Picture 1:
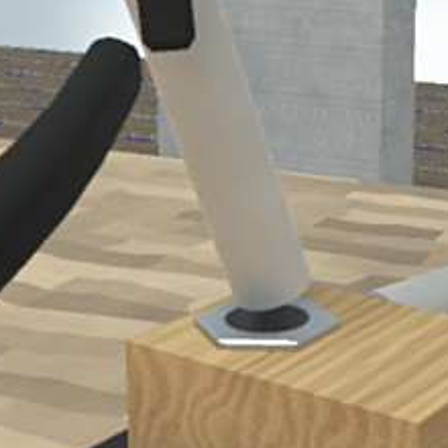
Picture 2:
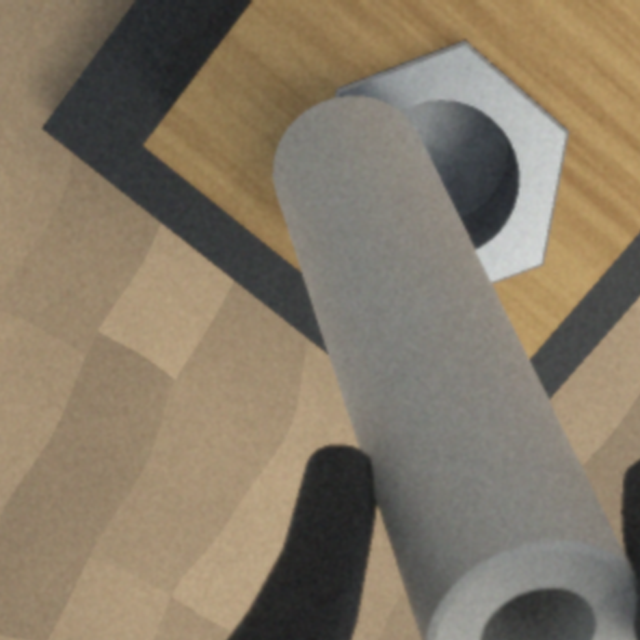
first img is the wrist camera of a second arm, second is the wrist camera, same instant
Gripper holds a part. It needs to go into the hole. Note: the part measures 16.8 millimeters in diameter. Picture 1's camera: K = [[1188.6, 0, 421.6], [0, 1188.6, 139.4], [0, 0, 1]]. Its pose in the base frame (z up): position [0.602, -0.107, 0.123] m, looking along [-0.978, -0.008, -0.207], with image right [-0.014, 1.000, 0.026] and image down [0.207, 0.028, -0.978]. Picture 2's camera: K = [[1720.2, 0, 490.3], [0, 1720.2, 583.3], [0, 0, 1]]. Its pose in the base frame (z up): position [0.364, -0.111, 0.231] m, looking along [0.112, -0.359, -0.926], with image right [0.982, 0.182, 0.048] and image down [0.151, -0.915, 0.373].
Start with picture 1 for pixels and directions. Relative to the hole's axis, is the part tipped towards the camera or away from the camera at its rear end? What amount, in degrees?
towards, 12 degrees

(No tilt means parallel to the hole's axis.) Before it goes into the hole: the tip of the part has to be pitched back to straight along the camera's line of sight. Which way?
Toward the lens

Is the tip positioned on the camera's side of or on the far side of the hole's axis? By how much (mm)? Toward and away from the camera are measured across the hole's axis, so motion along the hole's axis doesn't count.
far side, 10.1 mm

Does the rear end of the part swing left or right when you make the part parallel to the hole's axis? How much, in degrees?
right, 17 degrees
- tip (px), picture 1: (273, 287)
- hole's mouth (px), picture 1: (267, 317)
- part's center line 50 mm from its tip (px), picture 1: (198, 75)
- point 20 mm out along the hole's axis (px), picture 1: (267, 223)
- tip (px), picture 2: (349, 169)
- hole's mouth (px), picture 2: (442, 180)
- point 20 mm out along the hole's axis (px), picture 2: (446, 211)
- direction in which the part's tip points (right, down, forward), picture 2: [-0.24, -0.62, 0.75]
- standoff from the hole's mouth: 3.1 mm
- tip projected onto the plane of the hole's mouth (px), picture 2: (350, 165)
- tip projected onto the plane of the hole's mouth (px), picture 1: (273, 300)

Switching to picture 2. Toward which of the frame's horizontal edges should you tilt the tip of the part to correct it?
Toward the bottom edge

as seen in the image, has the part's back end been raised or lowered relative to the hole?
it's been lowered.
